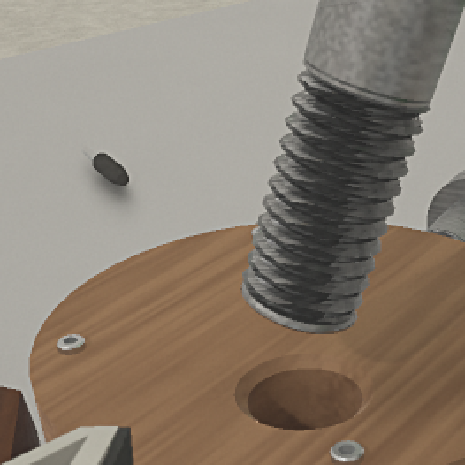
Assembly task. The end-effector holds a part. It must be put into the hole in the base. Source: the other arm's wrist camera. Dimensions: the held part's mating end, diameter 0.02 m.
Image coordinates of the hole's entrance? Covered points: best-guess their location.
(304, 389)
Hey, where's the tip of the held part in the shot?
(297, 305)
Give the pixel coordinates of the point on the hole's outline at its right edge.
(362, 386)
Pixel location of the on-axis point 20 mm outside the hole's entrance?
(298, 286)
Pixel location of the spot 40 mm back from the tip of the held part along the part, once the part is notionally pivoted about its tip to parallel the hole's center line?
(283, 50)
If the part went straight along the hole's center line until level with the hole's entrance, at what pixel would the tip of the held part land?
(302, 395)
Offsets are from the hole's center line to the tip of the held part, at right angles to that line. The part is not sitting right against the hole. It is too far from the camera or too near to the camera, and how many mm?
Too near to the camera, by 2 mm.
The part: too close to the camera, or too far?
Too close
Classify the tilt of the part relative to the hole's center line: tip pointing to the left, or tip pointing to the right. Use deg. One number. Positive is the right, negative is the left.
-19
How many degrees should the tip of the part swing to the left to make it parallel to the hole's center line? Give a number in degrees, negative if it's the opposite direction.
-19
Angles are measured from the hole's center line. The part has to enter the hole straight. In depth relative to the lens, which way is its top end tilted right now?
Away from the lens
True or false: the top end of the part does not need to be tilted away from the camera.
True
